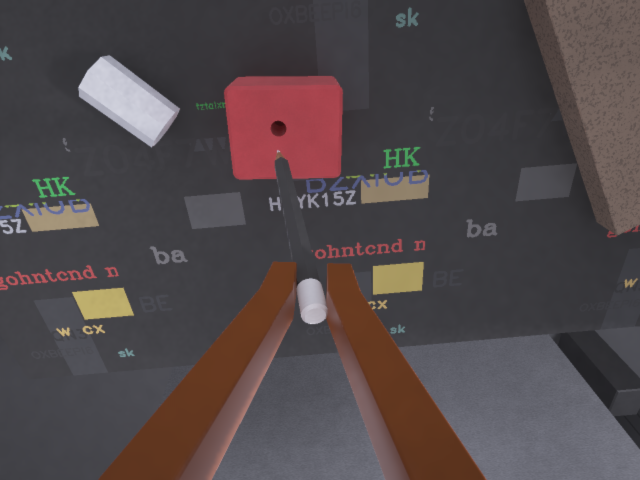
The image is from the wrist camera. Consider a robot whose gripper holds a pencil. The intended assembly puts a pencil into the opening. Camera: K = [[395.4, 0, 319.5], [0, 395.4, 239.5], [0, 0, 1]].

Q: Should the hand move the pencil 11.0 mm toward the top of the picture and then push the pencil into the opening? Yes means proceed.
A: No. Tilt the pencil's back end 7° left and 5° toward the top of the picture, pivoting on its leading end. Then make that move, and slide it straight in.
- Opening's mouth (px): (278, 128)
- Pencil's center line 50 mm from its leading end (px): (286, 188)
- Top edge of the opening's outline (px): (278, 120)
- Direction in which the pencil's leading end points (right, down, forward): [-0.17, -0.55, 0.82]
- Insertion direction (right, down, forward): [-0.05, -0.48, 0.87]

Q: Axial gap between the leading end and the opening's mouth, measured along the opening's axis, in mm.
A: Unclear when looking along the axis: about 0 to 17 mm. A side view would settle it.
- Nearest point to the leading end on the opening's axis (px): (277, 131)
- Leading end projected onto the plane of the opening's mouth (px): (278, 147)
